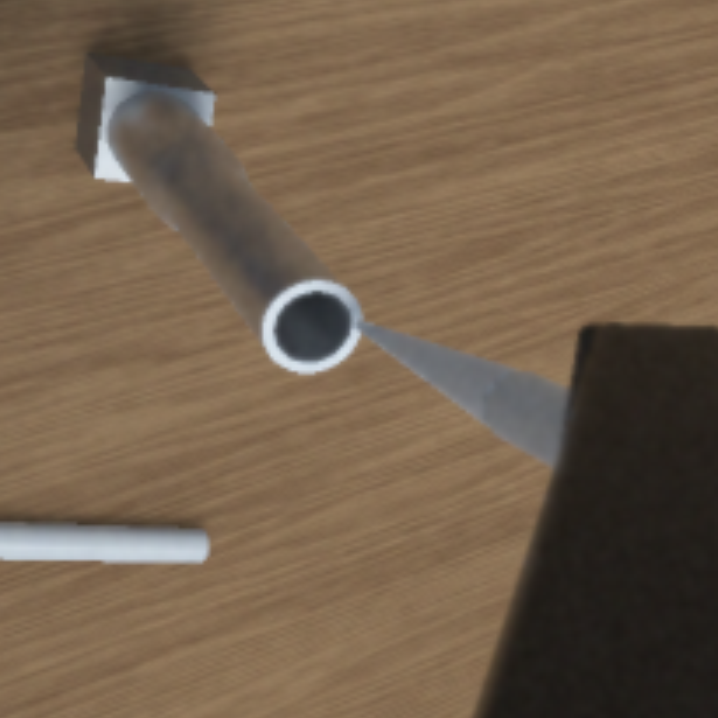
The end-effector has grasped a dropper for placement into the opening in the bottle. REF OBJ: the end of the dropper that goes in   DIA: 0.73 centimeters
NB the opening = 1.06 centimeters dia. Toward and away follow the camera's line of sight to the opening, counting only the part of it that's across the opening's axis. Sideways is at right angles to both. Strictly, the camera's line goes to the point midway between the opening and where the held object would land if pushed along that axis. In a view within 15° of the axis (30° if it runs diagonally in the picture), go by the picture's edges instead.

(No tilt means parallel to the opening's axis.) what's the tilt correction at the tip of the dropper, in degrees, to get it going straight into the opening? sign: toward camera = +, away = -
+11°
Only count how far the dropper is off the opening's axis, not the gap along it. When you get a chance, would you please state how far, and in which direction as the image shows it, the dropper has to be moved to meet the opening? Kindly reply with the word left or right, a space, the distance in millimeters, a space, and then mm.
left 5 mm
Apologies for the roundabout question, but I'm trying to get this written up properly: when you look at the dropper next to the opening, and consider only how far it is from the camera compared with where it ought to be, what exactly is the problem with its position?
It's too far from the camera
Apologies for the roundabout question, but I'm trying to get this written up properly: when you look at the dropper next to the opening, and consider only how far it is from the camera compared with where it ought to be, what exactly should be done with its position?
Move it closer to the camera
